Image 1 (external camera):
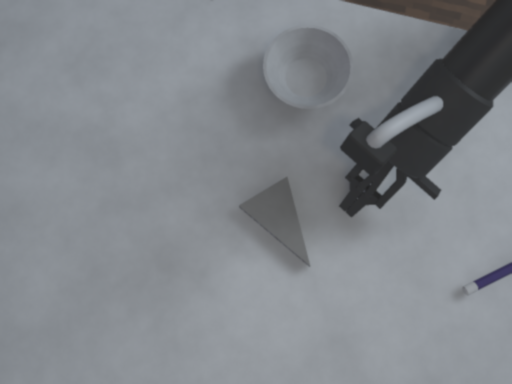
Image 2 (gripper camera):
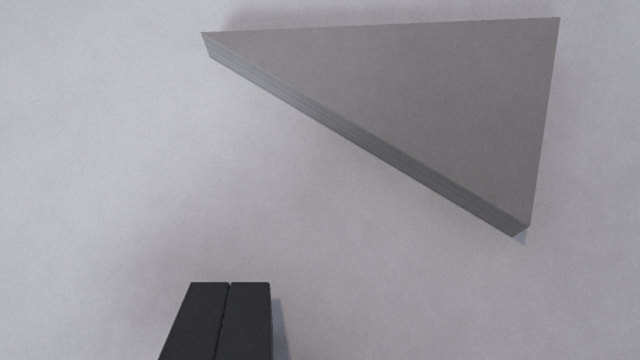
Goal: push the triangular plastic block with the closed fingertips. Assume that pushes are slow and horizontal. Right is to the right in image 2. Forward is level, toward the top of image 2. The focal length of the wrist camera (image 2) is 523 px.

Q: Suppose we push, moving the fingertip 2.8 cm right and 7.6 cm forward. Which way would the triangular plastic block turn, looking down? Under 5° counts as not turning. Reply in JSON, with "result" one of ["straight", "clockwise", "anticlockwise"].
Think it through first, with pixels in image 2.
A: The push goes from [232, 306] to [346, 29].
In image 2, it goes mostly up.
The center of mass is at [422, 97].
The push's line passes left of the center of mass.
Pushing up, left of the center of mass, turns it clockwise.
Answer: {"result": "clockwise"}

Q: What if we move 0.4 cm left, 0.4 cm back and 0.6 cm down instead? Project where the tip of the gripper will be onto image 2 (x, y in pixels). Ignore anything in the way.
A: [220, 325]
